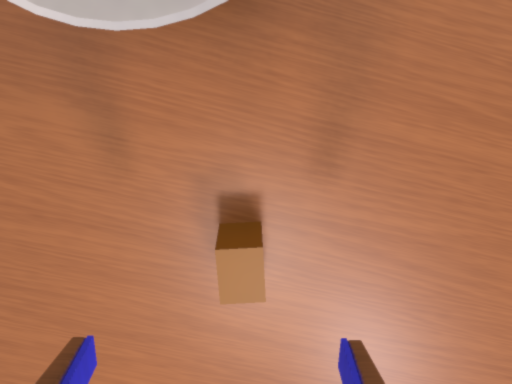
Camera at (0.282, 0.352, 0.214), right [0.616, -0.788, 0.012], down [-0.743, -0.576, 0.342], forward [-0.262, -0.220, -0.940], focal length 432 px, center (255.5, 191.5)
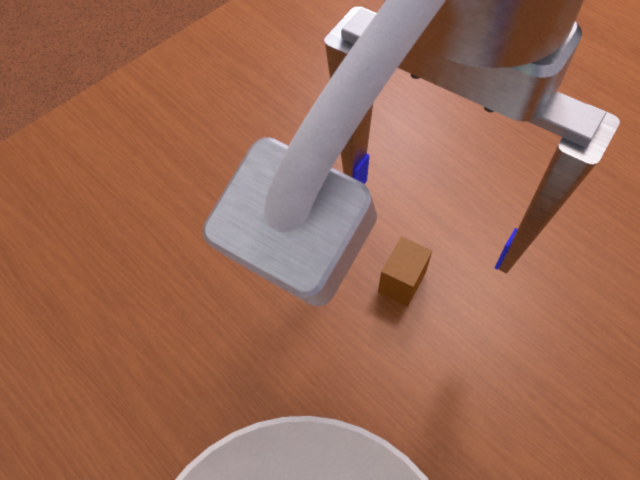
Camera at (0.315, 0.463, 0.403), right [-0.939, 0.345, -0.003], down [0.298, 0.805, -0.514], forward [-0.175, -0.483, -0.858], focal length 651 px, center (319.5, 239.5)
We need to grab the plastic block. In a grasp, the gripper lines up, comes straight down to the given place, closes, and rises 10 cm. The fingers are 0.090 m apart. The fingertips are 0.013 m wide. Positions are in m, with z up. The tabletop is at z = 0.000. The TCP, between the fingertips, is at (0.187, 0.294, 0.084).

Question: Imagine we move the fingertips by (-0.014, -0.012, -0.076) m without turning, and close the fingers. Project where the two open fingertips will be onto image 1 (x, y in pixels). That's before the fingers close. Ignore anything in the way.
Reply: (148, 281) and (311, 283)

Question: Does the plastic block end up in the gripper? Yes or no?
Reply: Yes

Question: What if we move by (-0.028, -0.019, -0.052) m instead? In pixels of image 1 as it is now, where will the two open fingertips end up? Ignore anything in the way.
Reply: (134, 333) and (310, 335)

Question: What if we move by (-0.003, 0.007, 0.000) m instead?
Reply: (75, 346) and (319, 349)

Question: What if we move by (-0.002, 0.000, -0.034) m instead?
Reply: (119, 300) and (321, 302)

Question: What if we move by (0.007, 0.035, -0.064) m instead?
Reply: (84, 213) and (269, 216)

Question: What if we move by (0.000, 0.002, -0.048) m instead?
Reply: (125, 277) and (315, 280)

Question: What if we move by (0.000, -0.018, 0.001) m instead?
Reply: (135, 373) and (373, 375)

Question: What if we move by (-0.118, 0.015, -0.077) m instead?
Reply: (14, 377) and (165, 378)
